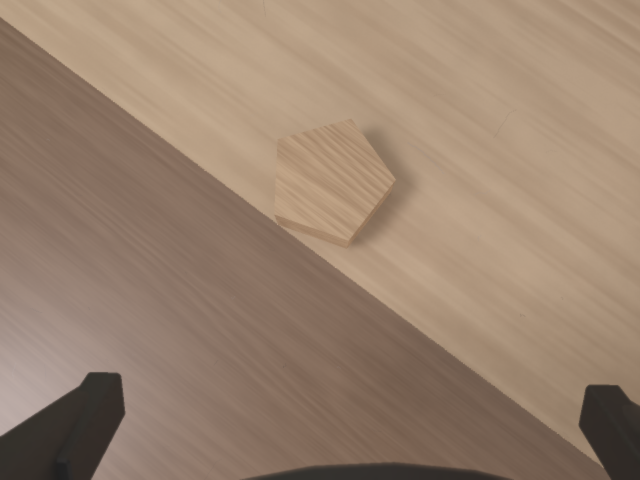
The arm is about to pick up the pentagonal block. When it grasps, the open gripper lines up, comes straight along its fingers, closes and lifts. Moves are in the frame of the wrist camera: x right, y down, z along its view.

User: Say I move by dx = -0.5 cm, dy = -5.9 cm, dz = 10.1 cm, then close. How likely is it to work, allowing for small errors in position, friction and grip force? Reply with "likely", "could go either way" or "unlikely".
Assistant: unlikely
